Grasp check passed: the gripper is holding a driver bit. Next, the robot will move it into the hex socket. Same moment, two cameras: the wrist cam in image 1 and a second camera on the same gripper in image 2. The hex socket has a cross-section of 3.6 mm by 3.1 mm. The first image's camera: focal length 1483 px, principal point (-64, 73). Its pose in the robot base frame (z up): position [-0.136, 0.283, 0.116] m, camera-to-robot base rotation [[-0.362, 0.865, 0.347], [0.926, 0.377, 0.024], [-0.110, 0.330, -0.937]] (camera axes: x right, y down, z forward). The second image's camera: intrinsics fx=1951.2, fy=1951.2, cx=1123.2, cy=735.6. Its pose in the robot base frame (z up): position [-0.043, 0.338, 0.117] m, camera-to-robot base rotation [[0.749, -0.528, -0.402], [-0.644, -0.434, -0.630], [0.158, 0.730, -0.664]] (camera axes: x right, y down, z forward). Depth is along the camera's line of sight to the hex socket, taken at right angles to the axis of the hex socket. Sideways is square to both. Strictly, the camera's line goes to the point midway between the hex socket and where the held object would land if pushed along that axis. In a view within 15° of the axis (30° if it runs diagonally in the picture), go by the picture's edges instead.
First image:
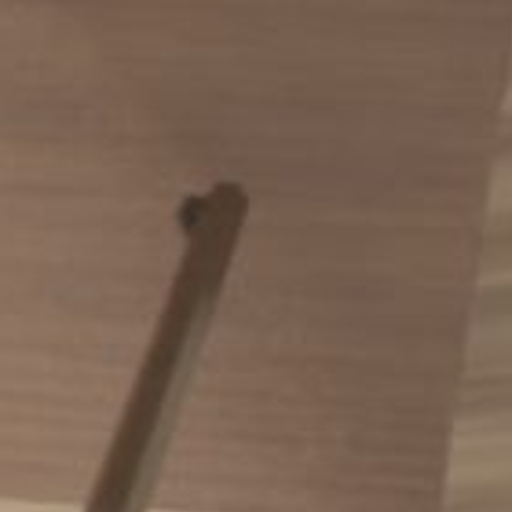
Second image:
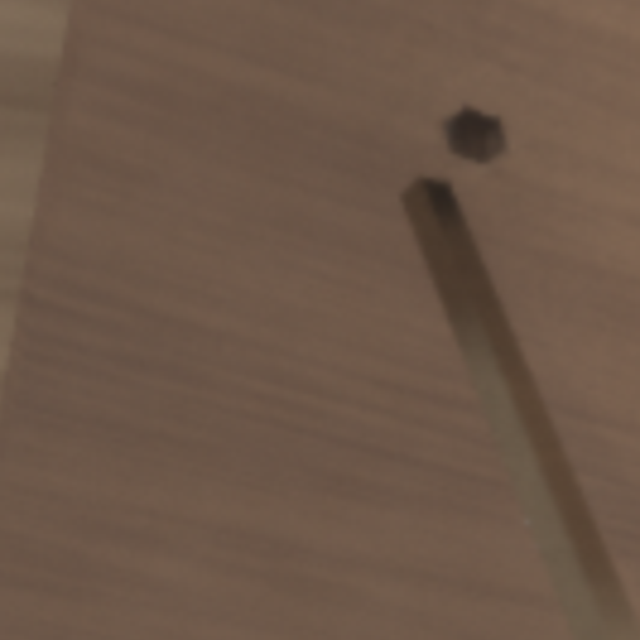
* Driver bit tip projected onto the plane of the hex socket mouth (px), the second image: (432, 173)
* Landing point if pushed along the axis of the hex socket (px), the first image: (225, 182)
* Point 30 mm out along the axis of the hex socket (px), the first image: (232, 453)
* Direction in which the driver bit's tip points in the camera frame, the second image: [-0.42, -0.67, 0.61]
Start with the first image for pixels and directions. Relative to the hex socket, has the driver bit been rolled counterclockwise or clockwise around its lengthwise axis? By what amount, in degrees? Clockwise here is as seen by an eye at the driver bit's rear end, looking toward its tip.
Counterclockwise, 2°
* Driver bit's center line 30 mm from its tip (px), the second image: (563, 528)
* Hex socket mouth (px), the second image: (474, 139)
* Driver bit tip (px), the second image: (428, 199)
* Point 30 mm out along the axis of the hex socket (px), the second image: (432, 490)
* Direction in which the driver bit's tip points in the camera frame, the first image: [0.35, -0.43, 0.83]
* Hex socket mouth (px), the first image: (200, 218)
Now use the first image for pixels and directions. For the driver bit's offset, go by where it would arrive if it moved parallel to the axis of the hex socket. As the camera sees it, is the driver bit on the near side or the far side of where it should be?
the near side
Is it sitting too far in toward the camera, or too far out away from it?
Too far in toward the camera
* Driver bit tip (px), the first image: (228, 197)
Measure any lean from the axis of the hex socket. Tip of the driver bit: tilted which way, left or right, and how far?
15° to the right
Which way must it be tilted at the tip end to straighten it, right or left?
left
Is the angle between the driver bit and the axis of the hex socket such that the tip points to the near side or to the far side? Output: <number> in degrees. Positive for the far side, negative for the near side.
-5
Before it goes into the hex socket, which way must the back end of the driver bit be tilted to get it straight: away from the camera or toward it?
The back end must be tilted 5° toward the camera.
